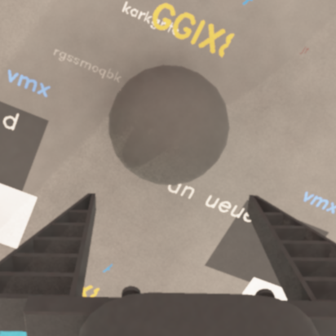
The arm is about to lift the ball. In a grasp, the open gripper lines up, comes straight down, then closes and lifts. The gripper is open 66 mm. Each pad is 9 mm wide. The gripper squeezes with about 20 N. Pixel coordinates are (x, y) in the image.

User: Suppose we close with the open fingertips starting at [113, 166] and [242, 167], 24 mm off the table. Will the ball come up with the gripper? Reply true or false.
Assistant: false
